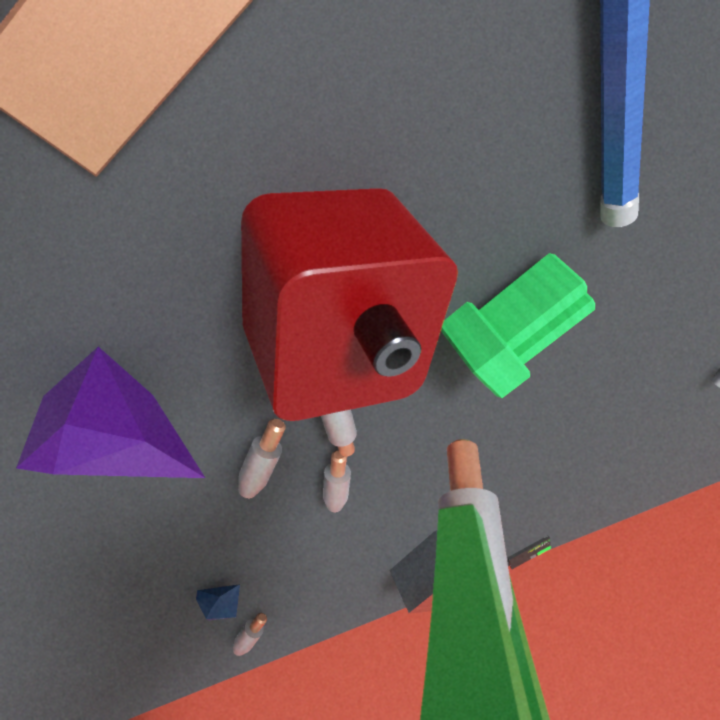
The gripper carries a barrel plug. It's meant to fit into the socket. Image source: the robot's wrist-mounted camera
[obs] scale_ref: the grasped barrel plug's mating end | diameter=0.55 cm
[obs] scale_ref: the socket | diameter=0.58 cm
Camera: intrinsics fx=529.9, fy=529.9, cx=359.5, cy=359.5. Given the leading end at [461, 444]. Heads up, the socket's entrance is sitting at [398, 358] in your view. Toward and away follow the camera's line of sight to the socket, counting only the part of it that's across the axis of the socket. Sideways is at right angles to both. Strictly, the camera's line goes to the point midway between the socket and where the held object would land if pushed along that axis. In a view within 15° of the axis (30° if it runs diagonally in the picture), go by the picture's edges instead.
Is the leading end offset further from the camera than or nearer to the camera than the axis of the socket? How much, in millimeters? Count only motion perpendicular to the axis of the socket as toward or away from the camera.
Further, 5.7 mm
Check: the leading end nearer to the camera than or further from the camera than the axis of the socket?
Further
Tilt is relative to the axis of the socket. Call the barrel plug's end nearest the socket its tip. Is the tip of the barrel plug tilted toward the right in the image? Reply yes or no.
yes
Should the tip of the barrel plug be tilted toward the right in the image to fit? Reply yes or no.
no
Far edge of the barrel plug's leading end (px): [464, 449]
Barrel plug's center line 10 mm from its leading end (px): [467, 496]
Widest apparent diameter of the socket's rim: 29 px
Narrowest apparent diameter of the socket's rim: 18 px
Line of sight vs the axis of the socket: 52°
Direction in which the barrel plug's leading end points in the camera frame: [0.03, -0.76, 0.65]
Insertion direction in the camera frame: [-0.37, -0.67, 0.65]
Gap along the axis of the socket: 20.0 mm
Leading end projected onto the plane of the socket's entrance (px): [413, 369]
